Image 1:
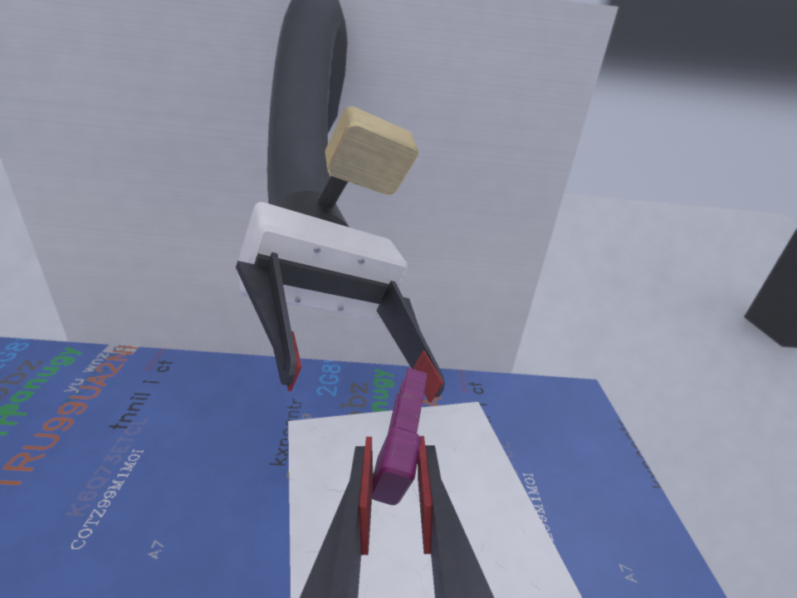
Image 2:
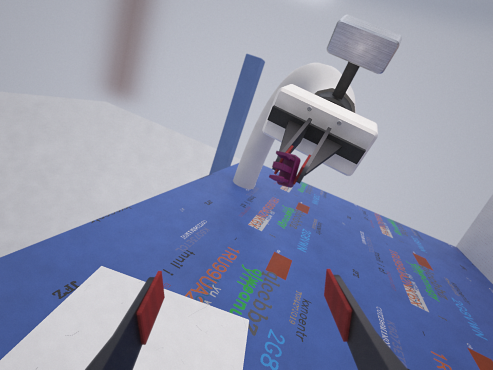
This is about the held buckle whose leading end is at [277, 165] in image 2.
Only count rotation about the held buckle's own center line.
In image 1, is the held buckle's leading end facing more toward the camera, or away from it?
away
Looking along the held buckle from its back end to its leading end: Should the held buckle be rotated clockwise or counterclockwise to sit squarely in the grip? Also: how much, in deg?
counterclockwise, 13 degrees
